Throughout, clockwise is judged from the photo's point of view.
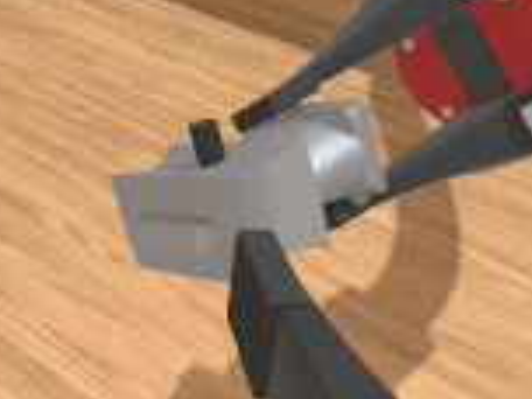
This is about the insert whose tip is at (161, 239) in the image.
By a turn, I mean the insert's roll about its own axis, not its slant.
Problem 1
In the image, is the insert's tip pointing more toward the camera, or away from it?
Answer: toward

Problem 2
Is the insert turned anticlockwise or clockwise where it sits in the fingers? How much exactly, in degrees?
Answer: 19 deg clockwise
